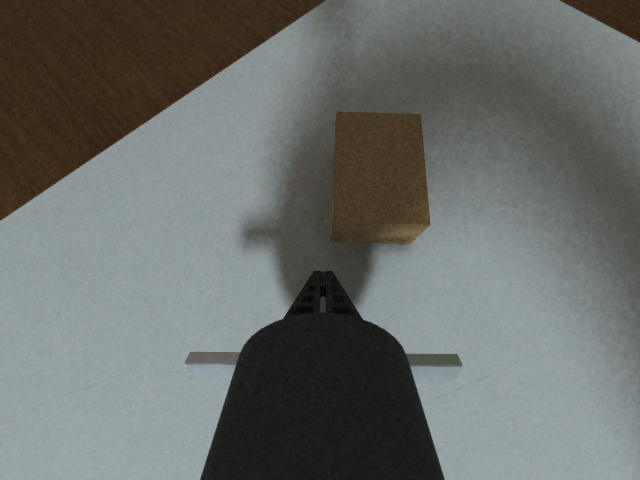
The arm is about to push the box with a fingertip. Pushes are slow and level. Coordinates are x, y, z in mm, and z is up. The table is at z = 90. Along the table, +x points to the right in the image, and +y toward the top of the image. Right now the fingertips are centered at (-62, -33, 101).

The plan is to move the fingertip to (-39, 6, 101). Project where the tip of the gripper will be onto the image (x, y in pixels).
(356, 218)

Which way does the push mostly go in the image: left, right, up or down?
up

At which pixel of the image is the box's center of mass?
(374, 180)

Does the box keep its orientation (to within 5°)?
Yes.
